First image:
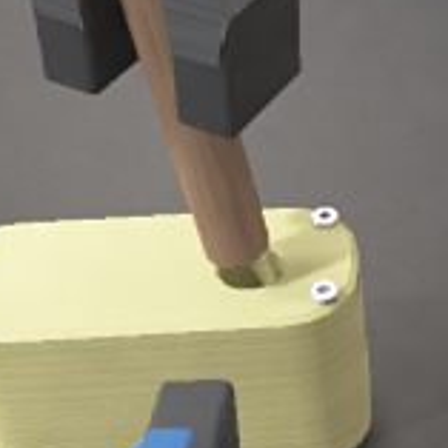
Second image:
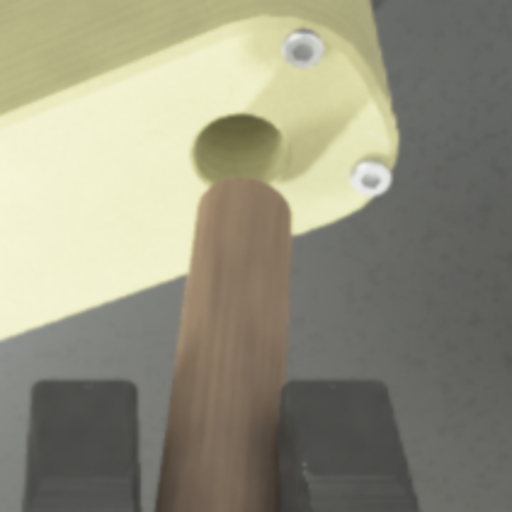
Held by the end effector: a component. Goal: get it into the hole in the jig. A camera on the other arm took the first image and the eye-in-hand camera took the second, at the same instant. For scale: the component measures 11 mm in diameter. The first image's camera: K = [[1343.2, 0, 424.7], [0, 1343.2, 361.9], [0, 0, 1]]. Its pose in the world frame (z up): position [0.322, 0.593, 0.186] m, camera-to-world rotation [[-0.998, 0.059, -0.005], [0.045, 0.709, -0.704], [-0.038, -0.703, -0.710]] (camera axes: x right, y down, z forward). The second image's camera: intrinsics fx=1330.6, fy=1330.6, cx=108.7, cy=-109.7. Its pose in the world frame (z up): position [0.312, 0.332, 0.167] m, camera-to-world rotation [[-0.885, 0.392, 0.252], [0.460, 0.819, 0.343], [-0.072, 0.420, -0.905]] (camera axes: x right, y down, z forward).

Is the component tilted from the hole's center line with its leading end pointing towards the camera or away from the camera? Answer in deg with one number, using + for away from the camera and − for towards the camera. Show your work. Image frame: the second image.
Leading end at x=244, y=209
30 mm back along its center line: x=225, y=421
If it were straight, that would be at x=251, y=411
The difference has a component of 10.8 px away from the camera
At about 7.83 px/mm, that's 10.8 / 7.83 = 1.4 mm
Its tail end leans asin(1.4 / 30) = 3° that way, so its leading end points towards the camera
Final answer: -3
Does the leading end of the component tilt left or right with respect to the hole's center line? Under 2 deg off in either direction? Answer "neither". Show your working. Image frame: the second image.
Leading end at x=244, y=209
30 mm back along its center line: x=225, y=421
If it were straight, that would be at x=251, y=411
The difference has a component of 26.2 px left
At about 10.58 px/mm, that's 26.2 / 10.58 = 2.5 mm
Its tail end leans asin(2.5 / 30) = 5° that way, so its leading end points right
Final answer: right
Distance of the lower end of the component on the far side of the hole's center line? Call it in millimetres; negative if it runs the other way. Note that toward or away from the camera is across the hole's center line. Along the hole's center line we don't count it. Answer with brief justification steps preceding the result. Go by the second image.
The second image: leading end at x=244, y=209, hole at x=240, y=155
The first image: leading end at x=238, y=249, hole at x=250, y=265
Let g be the gap along the axis, d the offset away from the second image's camera, and s the offset to the right in the second image
s ≈ 0.3 mm
In the second image it looks 6.2 mm out along the axis: 0.59 g + 0.81 d = 6.2
In the first image it looks 2.9 mm out along the axis: 0.76 g - 0.54 d - 0.35 s = 2.9
Solving: g = 6.2 mm, d = 3.1 mm
Final answer: 3.1
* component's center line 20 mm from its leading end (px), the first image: x=208, y=153
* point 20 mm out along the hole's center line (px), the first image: x=234, y=171
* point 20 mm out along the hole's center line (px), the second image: x=243, y=269
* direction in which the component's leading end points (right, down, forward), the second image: [0.15, -0.46, 0.87]
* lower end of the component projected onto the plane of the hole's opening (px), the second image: x=243, y=176
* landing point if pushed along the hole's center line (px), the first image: x=243, y=277
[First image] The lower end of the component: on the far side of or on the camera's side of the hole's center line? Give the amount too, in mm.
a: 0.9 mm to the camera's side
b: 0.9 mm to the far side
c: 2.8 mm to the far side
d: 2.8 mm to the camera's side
d
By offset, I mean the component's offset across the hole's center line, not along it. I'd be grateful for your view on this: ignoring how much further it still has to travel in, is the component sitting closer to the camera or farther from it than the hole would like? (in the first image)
closer
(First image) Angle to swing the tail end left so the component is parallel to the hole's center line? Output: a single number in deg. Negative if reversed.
-5
